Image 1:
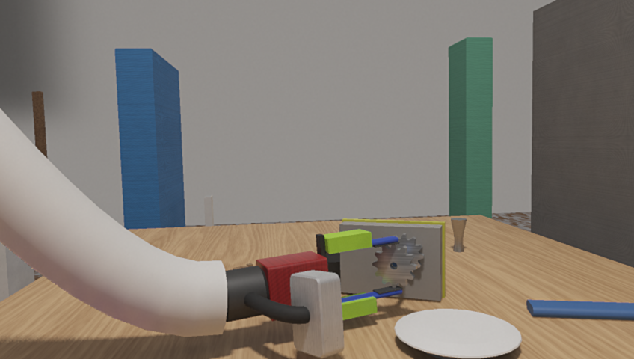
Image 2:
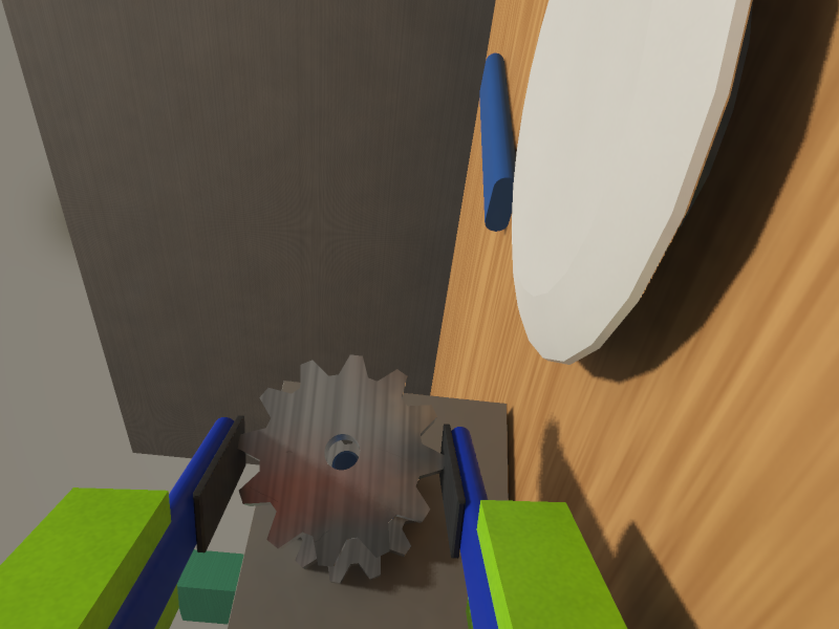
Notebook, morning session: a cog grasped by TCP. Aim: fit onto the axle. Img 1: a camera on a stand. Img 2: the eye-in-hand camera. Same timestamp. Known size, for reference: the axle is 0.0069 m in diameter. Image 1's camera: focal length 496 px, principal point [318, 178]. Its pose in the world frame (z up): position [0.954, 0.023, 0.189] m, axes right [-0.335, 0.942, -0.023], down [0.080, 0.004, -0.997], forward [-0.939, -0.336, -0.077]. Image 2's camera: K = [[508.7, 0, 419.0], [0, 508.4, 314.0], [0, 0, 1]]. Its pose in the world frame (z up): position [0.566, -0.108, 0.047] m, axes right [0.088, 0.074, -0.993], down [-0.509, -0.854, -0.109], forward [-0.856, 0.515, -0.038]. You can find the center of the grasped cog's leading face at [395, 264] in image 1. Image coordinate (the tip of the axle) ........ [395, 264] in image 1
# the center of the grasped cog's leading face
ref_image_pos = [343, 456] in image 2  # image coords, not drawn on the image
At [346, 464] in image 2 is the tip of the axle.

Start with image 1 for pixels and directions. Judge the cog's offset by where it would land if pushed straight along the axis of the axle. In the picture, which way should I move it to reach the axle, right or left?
left
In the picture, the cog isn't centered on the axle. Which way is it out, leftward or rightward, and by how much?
Rightward, 1.0 mm
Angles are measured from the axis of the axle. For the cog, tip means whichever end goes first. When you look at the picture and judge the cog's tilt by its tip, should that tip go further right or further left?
The tip should go further left.
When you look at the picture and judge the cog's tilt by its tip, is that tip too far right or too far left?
The tip is too far right.
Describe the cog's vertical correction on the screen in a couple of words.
Move it down
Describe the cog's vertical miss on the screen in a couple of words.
Too far up
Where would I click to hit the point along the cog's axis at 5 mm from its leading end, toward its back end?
[394, 265]
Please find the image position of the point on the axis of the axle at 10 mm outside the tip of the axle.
[393, 266]
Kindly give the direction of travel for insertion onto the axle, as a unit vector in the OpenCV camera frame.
[0.34, -0.08, 0.94]
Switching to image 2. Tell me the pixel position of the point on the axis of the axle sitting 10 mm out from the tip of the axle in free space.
[344, 452]
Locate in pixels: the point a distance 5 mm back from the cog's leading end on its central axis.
[342, 453]
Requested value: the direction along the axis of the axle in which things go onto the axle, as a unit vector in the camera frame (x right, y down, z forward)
[-0.09, 0.51, 0.86]
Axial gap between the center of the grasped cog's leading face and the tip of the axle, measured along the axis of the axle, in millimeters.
2.8 mm
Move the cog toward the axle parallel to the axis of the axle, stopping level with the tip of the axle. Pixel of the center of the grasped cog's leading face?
[344, 459]
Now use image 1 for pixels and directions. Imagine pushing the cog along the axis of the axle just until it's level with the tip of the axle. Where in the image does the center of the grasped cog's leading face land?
[396, 263]
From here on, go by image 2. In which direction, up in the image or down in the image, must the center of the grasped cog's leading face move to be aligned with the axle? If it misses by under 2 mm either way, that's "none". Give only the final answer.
none
